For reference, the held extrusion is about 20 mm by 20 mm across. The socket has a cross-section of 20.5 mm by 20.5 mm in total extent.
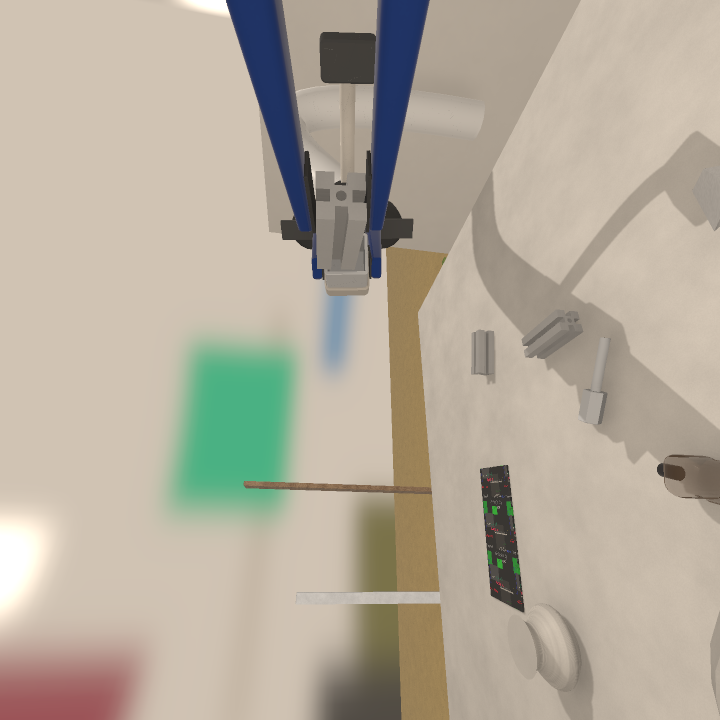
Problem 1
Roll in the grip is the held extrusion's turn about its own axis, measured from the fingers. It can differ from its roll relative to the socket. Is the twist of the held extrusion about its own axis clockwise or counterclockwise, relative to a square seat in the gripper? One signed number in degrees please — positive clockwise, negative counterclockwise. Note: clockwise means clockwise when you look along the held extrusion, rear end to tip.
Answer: 0

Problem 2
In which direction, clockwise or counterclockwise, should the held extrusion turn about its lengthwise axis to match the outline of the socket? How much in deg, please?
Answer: 0 degrees

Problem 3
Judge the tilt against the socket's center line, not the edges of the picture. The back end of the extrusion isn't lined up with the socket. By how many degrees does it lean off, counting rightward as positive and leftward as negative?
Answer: +5°

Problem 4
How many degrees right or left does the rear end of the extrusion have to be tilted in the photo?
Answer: 5° left.

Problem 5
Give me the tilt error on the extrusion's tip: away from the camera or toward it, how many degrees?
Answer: Away from the camera, 2°

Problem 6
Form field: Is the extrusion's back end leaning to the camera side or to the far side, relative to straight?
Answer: The back end leans 2° to the camera side.
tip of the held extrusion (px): [335, 251]
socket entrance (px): [346, 253]
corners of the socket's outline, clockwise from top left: [327, 236], [364, 235], [365, 271], [327, 271]
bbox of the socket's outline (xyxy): [327, 235, 365, 271]
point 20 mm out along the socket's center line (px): [345, 236]
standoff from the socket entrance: 3.0 mm
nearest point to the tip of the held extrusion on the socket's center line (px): [345, 251]
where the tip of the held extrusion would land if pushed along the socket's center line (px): [335, 253]
